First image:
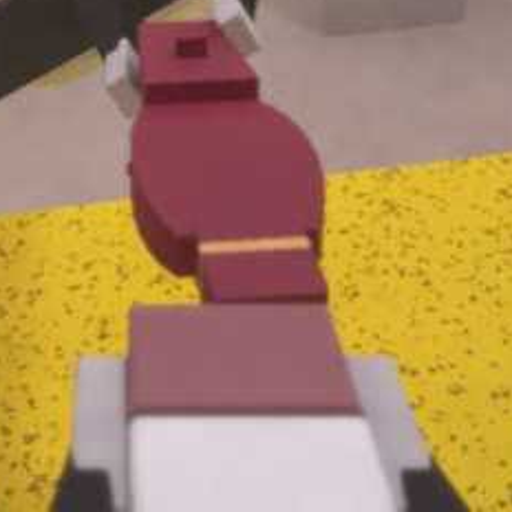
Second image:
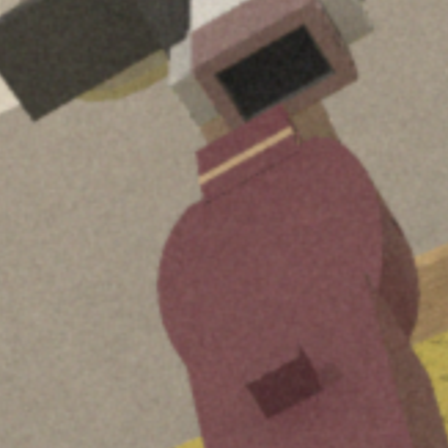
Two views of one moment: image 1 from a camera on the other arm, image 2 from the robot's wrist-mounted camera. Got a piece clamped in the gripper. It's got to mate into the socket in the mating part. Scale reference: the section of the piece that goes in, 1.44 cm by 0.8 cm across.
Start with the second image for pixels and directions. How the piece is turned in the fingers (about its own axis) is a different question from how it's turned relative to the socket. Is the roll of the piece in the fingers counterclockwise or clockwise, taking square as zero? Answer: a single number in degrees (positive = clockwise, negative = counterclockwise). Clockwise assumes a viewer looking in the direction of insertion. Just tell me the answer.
-30
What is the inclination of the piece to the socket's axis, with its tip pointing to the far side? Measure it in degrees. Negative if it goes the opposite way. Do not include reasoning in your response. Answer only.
2
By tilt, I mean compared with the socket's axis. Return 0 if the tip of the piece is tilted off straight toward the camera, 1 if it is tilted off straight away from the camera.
1
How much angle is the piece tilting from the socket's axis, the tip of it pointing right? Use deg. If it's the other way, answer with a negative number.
-4
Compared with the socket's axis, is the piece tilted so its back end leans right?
Yes
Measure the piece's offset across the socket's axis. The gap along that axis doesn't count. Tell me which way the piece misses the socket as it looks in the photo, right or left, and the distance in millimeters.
Left, 4.8 millimeters
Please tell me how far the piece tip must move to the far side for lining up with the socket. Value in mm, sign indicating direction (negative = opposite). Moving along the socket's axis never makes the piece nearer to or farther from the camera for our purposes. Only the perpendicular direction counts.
-6.3
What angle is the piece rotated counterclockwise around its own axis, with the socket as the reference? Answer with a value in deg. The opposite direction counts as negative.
-1
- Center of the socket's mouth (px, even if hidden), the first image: (226, 359)
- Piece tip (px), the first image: (271, 321)
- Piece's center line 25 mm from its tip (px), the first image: (232, 209)
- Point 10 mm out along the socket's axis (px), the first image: (216, 300)
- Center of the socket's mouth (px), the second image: (274, 74)
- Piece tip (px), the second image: (251, 147)
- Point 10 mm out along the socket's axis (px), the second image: (279, 100)
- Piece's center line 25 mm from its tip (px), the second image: (272, 230)
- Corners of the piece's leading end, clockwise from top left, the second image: (197, 149), (279, 103), (305, 145), (224, 190)
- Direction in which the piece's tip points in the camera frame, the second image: [-0.05, -0.28, 0.96]
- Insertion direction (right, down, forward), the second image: [0.01, -0.32, 0.95]
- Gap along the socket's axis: 11.0 mm
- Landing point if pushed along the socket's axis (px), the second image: (248, 115)
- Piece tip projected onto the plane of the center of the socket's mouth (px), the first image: (287, 387)
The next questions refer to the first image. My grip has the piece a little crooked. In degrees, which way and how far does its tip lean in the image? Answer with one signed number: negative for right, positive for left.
-4°
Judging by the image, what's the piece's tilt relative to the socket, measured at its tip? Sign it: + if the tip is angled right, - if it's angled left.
4°
